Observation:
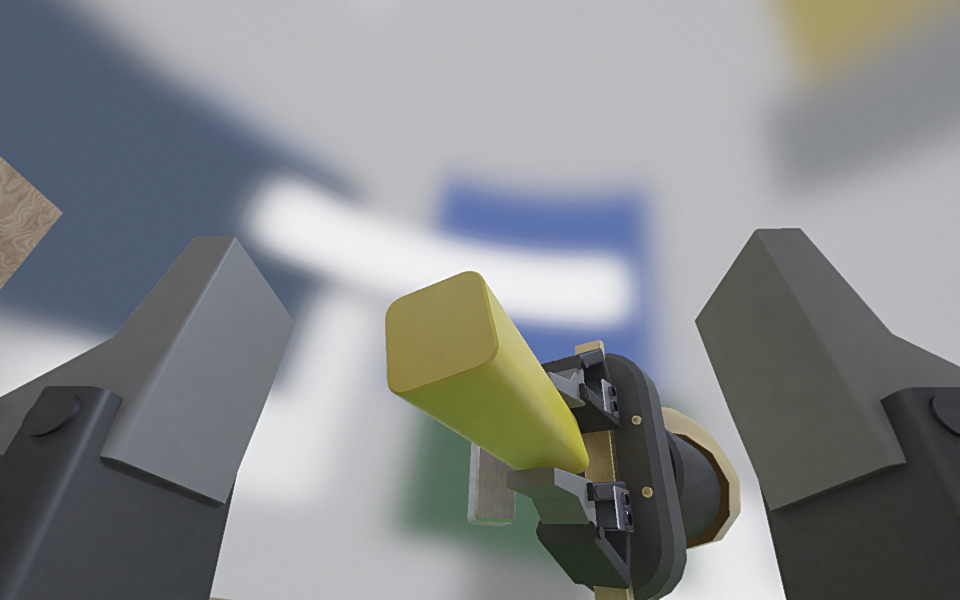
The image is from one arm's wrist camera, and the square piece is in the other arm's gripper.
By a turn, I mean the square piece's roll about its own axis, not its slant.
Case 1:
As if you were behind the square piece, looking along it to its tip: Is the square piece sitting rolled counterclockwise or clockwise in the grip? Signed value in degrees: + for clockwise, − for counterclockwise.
14
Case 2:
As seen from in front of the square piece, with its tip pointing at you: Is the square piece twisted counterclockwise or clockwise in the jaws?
Counterclockwise
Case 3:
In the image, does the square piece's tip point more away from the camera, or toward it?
Toward
